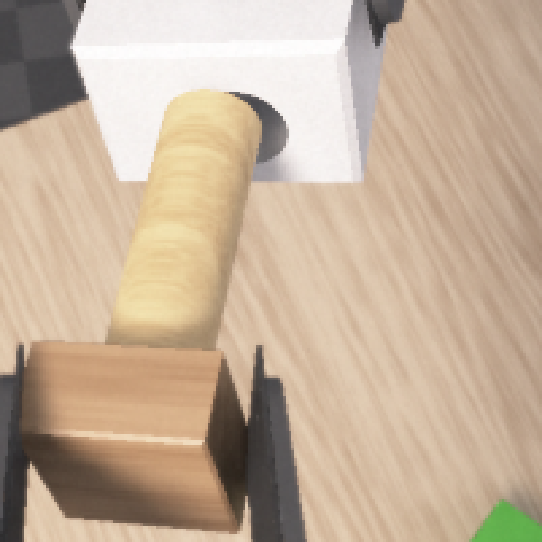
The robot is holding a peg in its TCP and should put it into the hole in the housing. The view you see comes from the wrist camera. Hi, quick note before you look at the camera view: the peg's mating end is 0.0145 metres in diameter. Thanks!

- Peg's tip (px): (212, 124)
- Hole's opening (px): (236, 129)
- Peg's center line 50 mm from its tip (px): (143, 419)
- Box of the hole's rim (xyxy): [184, 91, 288, 165]
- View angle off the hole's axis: 48°
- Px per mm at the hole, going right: 6.8
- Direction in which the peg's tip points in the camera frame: [0.20, -0.86, 0.47]
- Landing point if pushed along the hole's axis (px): (214, 115)
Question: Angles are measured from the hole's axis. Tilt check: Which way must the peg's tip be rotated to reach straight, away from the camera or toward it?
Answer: The tip must be rotated 2° away from the camera.
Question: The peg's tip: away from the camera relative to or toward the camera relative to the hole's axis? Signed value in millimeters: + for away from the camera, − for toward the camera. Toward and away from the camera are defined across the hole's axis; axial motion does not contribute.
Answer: -1.8
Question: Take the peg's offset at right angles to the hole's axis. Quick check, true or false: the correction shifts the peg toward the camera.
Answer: False
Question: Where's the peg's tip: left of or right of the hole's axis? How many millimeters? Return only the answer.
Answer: Left, 3.5 mm
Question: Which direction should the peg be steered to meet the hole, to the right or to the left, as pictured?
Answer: It should be steered to the right.
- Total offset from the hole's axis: 4.0 mm
